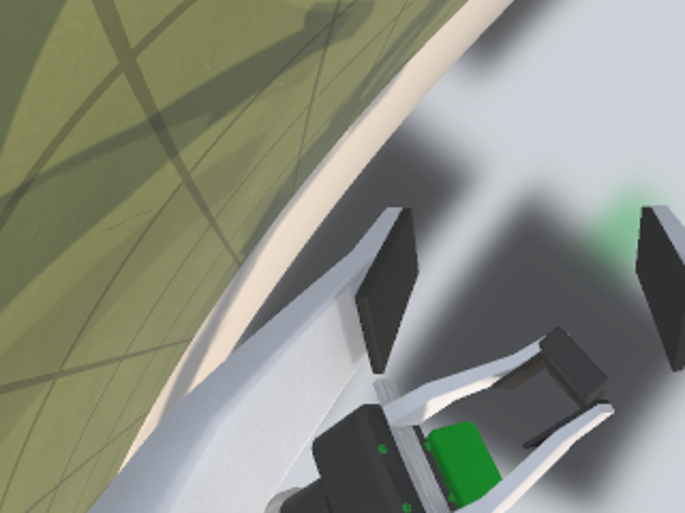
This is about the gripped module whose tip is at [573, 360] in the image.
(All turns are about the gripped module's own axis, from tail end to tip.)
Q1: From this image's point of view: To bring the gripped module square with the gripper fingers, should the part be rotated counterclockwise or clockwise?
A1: Clockwise

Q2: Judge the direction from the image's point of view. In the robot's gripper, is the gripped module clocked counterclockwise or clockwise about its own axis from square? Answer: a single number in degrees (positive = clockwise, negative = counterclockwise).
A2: -12
